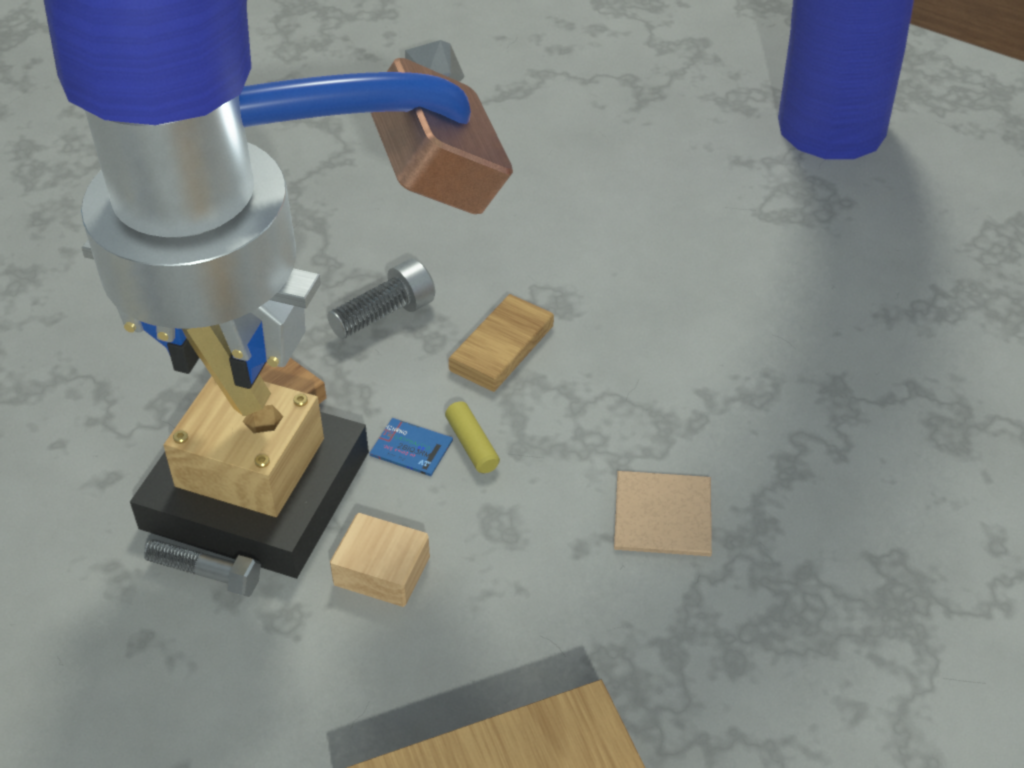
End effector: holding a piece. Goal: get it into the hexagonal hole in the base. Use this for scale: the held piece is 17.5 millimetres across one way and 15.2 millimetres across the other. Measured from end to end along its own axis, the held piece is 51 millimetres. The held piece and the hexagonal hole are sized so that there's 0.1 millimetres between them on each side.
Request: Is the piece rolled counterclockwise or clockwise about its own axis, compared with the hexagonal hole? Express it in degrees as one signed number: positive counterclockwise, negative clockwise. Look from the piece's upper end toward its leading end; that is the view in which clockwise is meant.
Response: 2
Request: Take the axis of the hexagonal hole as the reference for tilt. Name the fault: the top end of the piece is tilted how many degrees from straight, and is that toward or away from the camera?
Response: 8 degrees away from the camera
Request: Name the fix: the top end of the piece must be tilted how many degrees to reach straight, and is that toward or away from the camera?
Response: 8 degrees toward the camera
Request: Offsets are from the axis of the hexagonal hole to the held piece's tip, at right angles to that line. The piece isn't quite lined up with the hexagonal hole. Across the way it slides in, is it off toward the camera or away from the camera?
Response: toward
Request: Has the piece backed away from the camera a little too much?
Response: No
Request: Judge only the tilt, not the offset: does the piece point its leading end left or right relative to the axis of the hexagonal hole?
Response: Right
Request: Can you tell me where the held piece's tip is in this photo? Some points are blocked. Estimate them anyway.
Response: (252, 401)
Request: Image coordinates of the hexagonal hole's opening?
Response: (263, 418)
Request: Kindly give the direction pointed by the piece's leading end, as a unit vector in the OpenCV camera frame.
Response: [0.32, 0.69, 0.65]
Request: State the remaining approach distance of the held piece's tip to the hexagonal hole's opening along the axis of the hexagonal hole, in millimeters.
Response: 15.2 mm
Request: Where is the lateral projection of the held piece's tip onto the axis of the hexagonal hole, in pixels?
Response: (258, 395)
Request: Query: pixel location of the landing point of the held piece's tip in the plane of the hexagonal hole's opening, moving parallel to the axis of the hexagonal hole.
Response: (257, 424)
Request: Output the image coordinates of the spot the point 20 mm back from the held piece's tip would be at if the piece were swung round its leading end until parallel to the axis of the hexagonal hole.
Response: (245, 368)
